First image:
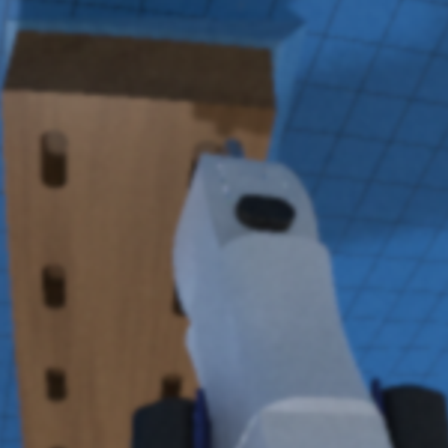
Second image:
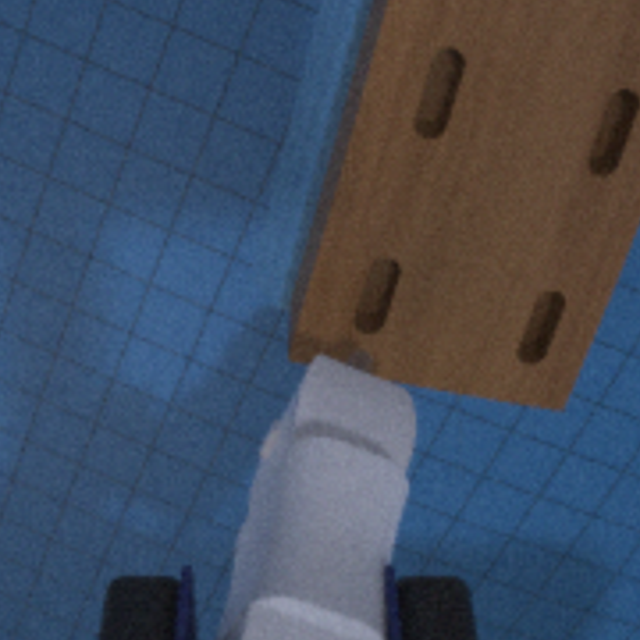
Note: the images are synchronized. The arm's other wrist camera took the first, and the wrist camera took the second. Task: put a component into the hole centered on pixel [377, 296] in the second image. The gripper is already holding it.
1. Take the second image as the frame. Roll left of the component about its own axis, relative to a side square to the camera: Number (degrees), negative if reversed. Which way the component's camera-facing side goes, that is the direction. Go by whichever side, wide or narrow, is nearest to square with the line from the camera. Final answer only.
-14
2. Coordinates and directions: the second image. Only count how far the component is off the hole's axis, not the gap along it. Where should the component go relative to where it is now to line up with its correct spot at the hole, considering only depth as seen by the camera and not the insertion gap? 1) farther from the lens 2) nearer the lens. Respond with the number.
2
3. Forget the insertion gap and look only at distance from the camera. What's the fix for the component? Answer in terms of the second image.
Move it toward the camera.
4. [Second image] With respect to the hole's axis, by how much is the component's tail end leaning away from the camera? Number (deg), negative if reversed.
1
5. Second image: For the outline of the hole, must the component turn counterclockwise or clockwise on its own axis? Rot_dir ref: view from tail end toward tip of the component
Counterclockwise
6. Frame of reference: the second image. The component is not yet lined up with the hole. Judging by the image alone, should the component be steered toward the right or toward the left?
Toward the right
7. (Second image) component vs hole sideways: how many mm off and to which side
4.2 mm, left
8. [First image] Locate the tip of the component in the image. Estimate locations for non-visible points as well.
(224, 166)
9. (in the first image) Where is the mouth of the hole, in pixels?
(204, 170)
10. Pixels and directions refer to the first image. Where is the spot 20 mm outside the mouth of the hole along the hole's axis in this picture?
(205, 264)
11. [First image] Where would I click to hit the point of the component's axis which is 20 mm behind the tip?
(247, 264)
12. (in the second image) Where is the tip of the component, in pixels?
(348, 379)
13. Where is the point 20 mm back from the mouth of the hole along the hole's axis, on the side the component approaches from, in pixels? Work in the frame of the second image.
(383, 383)
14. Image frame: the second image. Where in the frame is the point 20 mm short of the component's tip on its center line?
(328, 479)
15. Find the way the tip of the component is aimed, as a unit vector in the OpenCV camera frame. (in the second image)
[0.16, -0.33, 0.93]
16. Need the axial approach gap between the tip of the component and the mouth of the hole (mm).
8.3 mm
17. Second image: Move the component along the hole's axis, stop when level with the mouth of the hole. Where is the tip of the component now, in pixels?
(348, 344)
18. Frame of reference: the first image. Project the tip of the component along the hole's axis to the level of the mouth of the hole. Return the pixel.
(222, 129)
